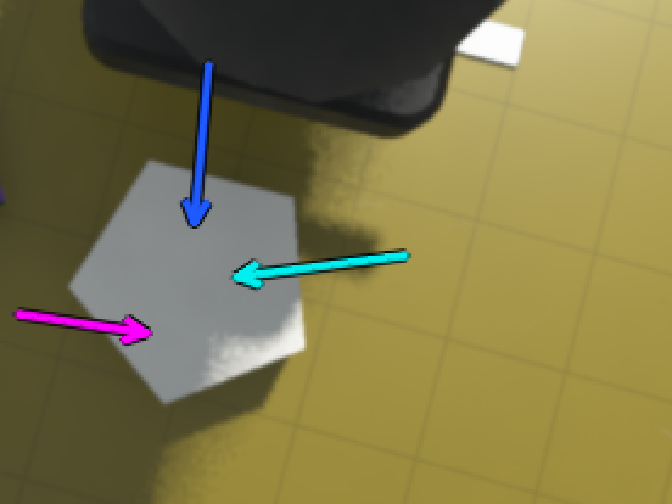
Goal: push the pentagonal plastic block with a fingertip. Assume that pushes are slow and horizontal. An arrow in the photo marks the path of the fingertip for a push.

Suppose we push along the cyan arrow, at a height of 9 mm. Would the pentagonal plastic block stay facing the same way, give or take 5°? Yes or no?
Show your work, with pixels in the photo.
The push goes from (404, 255) to (237, 277).
In the photo, it goes mostly left.
The center of mass is at (193, 280).
The push's line passes through the center of mass.
Pushing left, through the center of mass, slides it with almost no turn.
Answer: Yes
